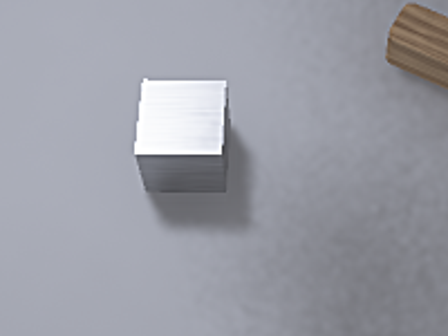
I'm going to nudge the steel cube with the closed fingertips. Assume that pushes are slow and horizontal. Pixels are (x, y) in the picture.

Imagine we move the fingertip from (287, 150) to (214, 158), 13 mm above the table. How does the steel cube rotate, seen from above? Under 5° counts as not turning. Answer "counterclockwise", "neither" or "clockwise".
clockwise
